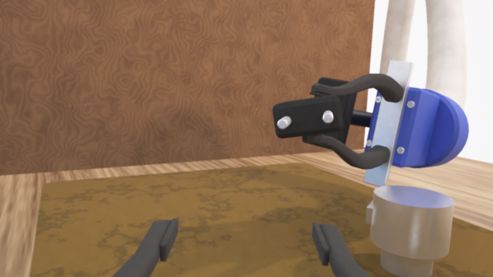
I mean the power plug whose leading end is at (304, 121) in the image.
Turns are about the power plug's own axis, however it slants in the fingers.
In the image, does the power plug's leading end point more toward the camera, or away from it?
Toward

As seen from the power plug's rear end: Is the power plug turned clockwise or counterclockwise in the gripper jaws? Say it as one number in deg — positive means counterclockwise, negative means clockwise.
-18

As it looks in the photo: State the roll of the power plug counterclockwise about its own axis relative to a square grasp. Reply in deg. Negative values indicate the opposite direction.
18
